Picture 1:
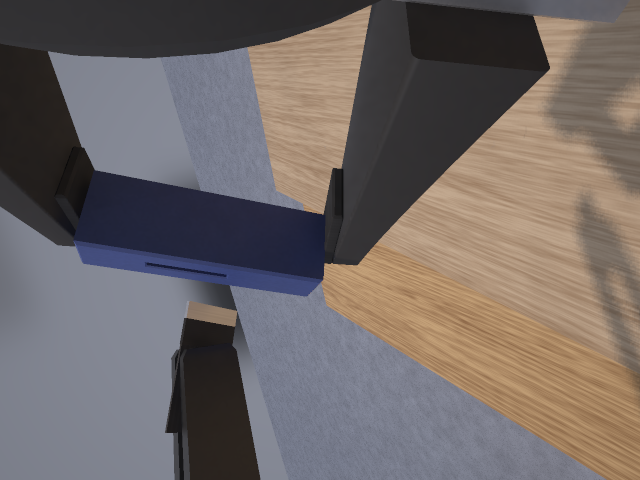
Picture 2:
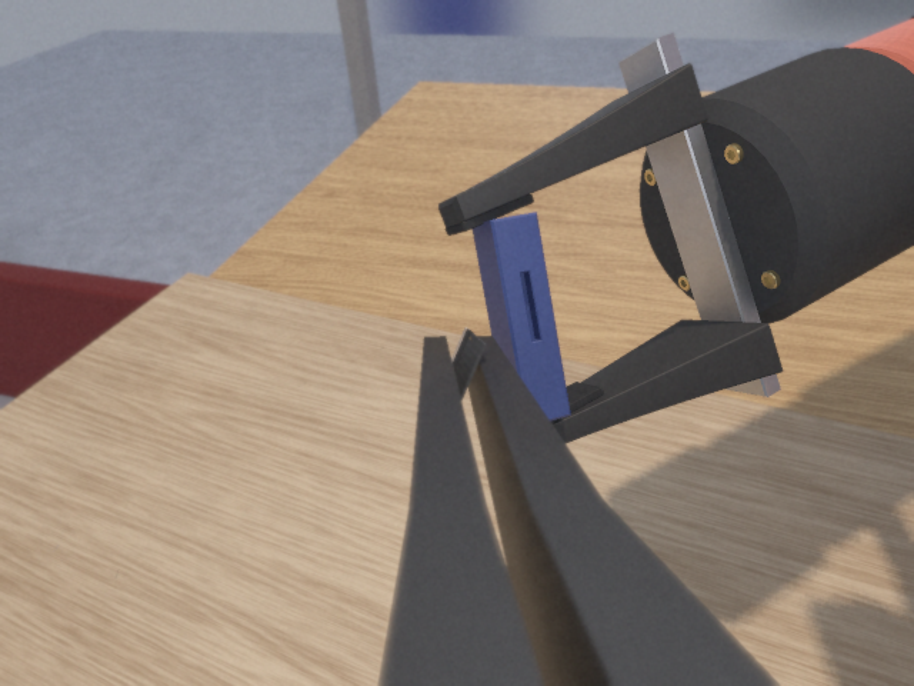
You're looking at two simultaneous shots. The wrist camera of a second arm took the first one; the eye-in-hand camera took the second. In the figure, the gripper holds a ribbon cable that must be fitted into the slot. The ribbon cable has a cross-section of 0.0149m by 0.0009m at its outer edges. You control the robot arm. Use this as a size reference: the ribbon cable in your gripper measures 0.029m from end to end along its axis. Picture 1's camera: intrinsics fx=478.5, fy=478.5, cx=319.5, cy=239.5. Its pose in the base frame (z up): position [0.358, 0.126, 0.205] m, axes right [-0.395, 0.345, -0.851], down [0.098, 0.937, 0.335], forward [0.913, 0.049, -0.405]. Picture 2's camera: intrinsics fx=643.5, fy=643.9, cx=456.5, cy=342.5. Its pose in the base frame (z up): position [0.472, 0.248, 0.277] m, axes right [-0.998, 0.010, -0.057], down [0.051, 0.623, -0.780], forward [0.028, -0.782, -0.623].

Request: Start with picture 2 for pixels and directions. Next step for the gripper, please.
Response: Swing the ribbon cable's back end 4° up in the image and 8° farther from the camera, pivoting on its leading end. Twist it 34° counterclockwise, as seen from its back end. Shift the ribbon cable 15.3 mm up in the image and 15.4 mm farther from the camera. Then guide it straight in.
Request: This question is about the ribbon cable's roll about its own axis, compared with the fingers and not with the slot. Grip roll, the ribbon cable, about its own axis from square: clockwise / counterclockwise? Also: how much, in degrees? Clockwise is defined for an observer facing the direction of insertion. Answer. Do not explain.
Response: clockwise, 23°
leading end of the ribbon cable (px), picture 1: (213, 306)
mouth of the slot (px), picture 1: (187, 270)
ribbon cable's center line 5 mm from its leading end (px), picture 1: (210, 326)
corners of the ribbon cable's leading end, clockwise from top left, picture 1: (187, 300), (189, 300), (237, 311), (235, 311)
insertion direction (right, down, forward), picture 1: [0.05, -0.91, 0.42]
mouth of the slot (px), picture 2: (531, 306)
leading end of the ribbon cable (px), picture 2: (453, 358)
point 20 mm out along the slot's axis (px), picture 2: (567, 310)
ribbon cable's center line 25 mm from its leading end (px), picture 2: (466, 378)
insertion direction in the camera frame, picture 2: [-0.25, -0.09, 0.96]
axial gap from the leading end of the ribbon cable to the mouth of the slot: 0.8 mm
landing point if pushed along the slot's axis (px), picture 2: (452, 357)
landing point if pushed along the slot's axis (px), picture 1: (213, 302)
